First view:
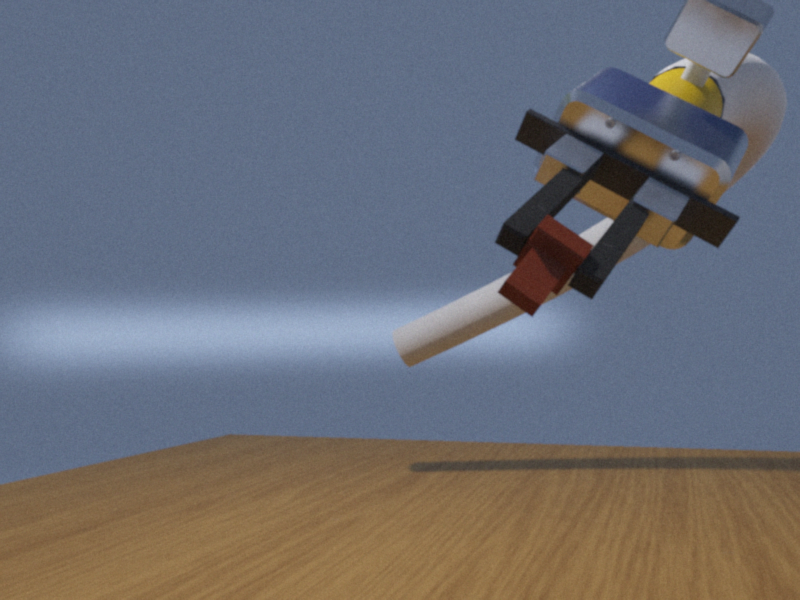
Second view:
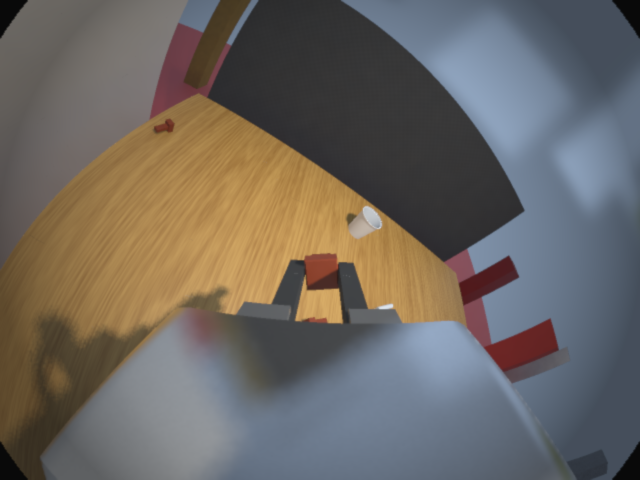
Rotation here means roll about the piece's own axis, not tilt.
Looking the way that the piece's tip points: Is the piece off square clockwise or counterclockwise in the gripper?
Counterclockwise
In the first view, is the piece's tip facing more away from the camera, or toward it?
Toward
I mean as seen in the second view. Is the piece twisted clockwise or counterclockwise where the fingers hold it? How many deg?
Counterclockwise, 6.4°
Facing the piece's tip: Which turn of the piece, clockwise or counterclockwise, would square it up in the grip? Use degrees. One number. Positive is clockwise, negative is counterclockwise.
-6.4
